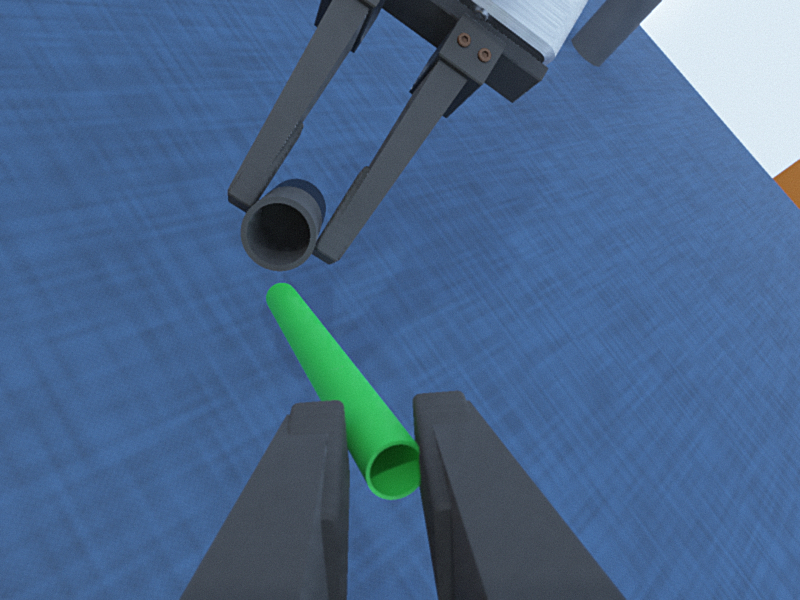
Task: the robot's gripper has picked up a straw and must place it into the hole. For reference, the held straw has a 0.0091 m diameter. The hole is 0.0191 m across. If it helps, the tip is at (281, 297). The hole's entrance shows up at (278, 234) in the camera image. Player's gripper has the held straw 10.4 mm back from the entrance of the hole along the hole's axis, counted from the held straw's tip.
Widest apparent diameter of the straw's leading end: 31 px
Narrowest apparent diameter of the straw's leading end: 30 px
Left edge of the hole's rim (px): (246, 234)
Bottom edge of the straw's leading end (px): (282, 312)
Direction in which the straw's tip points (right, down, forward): [-0.31, -0.22, 0.92]
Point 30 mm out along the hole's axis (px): (265, 253)
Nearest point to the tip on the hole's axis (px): (274, 240)
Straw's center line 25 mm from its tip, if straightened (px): (270, 323)
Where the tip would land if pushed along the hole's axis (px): (285, 289)
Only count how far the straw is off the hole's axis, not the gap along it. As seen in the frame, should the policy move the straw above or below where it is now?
Above
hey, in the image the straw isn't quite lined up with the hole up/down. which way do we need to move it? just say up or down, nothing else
up
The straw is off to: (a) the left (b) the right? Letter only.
b
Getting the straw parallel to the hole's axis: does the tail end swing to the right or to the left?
Left
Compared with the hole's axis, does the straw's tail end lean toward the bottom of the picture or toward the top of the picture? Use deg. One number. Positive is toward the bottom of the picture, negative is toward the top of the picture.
-1.5
